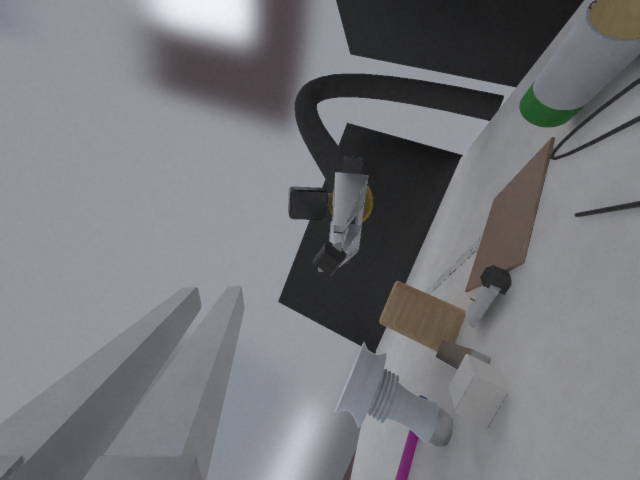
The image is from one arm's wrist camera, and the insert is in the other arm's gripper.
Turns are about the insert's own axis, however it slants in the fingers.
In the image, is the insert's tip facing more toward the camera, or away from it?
toward
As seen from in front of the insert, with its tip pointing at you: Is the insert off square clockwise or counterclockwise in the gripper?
clockwise
